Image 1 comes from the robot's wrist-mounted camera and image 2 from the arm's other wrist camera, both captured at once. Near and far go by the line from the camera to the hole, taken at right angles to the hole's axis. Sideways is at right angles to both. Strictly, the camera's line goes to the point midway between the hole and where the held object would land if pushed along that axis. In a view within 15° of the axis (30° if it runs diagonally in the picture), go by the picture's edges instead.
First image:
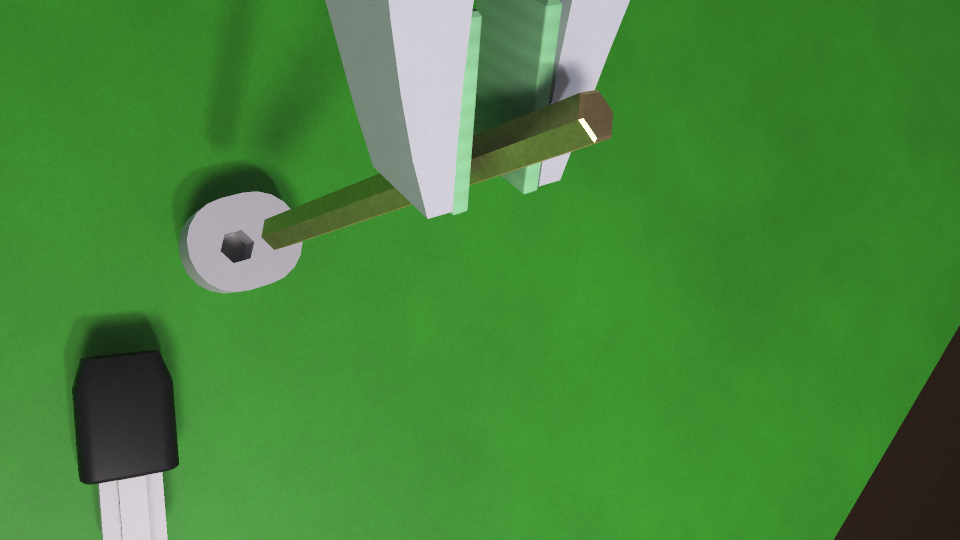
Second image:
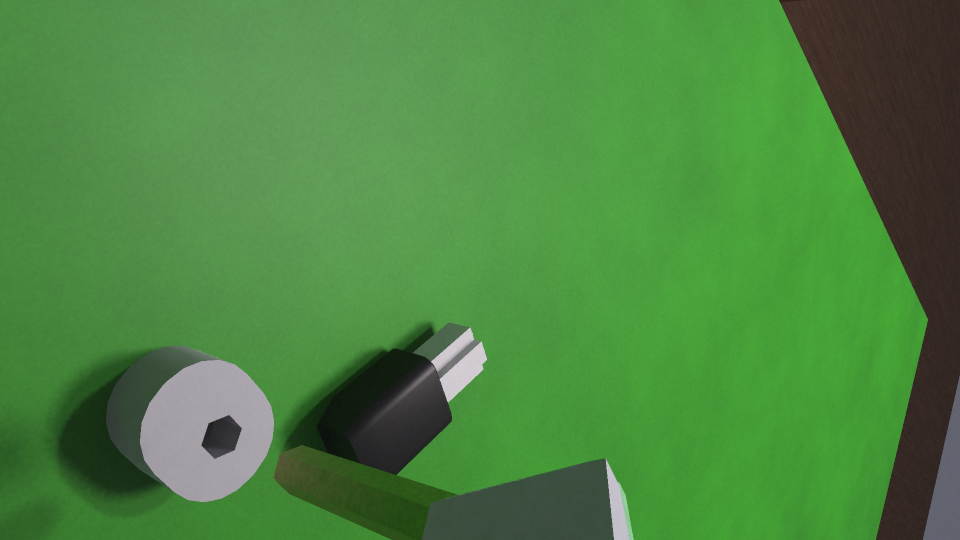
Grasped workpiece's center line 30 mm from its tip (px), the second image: (409, 512)
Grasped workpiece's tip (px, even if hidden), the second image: (294, 468)
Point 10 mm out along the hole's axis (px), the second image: (256, 454)
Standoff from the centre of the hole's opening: 22.5 mm
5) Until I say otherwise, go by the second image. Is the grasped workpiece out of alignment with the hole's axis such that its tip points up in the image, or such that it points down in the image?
Down
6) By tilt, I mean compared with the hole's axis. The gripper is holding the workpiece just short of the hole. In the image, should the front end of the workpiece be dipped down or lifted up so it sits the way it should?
up
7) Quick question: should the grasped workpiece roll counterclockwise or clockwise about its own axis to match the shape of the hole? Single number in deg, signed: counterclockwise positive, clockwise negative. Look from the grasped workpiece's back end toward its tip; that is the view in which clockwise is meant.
0.3
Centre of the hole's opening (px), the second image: (221, 436)
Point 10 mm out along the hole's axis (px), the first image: (248, 242)
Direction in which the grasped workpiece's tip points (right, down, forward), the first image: [-0.67, 0.14, 0.73]
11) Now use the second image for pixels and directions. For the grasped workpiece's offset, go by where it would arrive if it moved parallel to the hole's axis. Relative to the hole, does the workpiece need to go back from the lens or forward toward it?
Back from the lens, 2.5 mm.
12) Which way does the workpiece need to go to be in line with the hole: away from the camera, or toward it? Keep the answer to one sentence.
It needs to go away from the camera.
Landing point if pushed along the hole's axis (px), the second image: (212, 427)
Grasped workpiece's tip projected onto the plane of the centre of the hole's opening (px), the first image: (249, 242)
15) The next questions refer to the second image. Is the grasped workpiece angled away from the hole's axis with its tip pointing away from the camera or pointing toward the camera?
Away
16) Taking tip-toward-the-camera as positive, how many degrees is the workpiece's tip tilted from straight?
-14.1 degrees
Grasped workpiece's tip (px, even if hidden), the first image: (276, 233)
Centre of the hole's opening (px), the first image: (237, 246)
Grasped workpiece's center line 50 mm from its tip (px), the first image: (444, 171)
